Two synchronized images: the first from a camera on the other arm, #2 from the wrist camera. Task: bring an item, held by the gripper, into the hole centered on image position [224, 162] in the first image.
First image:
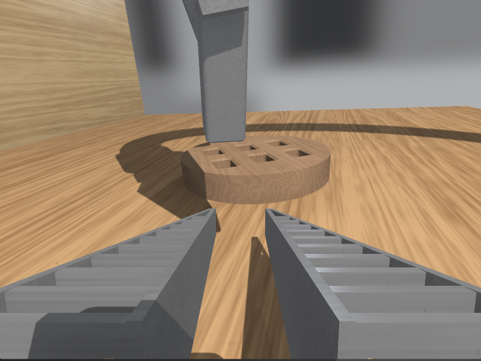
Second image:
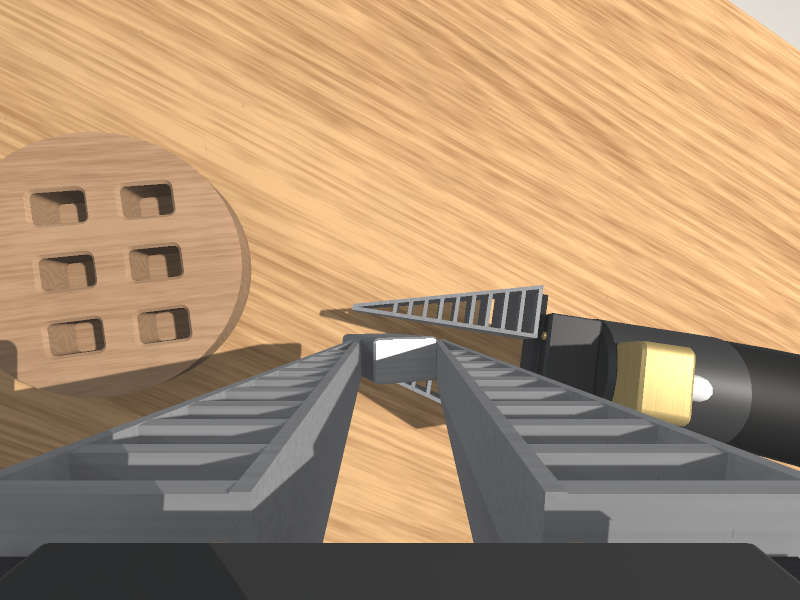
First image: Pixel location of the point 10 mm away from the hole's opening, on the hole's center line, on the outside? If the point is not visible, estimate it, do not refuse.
[223, 152]

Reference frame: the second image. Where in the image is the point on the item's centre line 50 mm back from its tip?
[401, 358]

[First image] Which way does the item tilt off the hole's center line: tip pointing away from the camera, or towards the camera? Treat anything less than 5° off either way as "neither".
away

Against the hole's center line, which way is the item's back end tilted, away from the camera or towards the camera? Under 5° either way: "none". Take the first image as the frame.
towards

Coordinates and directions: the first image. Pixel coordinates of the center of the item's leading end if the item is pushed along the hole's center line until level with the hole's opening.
[230, 227]

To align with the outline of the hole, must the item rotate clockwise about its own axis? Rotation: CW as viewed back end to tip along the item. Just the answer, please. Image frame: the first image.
no

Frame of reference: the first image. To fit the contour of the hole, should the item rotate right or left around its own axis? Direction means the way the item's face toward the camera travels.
right

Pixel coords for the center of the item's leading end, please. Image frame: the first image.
[222, 131]

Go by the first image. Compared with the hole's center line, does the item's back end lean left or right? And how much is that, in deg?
right, 3.3°

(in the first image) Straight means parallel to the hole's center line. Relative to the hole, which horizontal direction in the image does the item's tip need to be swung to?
Right

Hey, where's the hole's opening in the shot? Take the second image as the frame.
[162, 325]

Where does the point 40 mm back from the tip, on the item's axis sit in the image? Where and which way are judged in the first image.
[220, 38]

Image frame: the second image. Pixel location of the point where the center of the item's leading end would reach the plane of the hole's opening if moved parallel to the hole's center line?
[361, 341]

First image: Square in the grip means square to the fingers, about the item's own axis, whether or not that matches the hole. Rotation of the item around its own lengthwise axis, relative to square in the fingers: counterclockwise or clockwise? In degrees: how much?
counterclockwise, 0.8°

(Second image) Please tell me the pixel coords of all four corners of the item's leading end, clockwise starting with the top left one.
[343, 335], [390, 334], [390, 364], [344, 366]

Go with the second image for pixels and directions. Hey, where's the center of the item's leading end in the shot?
[367, 350]

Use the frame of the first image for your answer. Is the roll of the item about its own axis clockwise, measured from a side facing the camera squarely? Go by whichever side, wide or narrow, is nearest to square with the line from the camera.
no

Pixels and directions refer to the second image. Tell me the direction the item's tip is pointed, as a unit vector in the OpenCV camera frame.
[-0.36, 0.06, 0.93]

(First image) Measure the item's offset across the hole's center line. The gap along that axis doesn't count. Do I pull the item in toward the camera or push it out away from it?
Push it out away from the camera, 125 mm.

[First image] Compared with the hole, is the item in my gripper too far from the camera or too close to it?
It's too close to the camera.

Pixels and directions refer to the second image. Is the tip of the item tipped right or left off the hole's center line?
left
